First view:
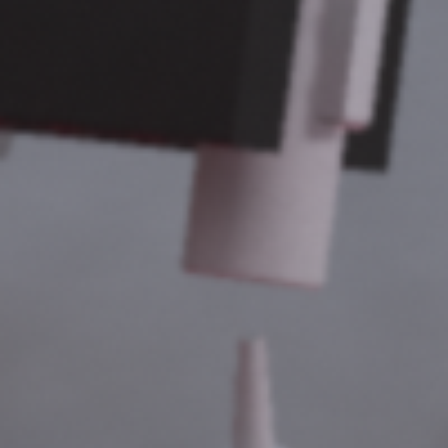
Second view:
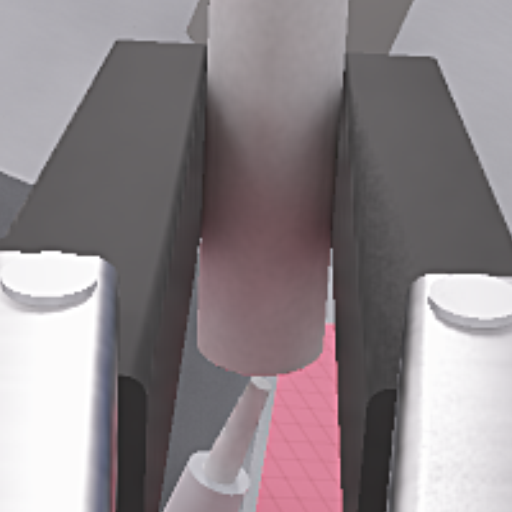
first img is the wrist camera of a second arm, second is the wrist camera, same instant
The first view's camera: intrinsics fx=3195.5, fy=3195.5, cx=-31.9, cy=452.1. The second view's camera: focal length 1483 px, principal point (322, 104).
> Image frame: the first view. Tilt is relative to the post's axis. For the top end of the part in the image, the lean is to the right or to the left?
right

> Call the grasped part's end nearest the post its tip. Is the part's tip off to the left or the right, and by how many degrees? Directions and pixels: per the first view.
The left, 8.5°

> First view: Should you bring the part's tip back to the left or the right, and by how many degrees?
The right, 8.5°

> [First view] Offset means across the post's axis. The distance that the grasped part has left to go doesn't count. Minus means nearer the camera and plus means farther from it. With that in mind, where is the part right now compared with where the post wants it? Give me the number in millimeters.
+1.8 mm

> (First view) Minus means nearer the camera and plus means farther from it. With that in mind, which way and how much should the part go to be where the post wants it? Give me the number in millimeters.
-1.8 mm

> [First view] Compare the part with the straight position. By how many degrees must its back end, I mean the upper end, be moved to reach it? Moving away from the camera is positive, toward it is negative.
-17.7°
